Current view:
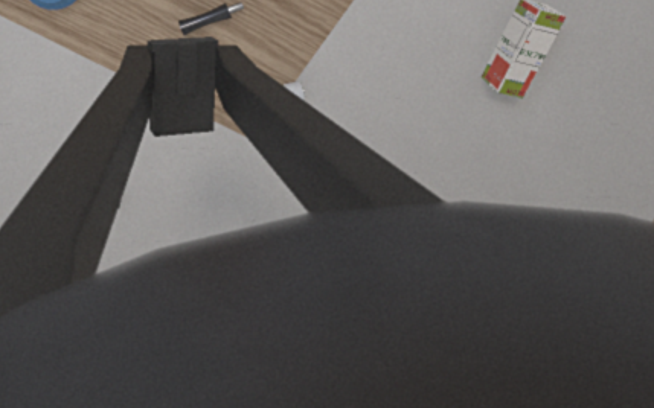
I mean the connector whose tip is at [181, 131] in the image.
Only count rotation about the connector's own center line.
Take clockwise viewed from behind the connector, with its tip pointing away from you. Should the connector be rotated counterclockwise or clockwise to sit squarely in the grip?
clockwise

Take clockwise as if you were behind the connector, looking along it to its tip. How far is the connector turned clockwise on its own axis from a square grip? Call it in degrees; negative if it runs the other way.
-14

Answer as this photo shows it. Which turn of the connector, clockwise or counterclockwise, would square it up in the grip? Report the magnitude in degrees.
clockwise, 14 degrees
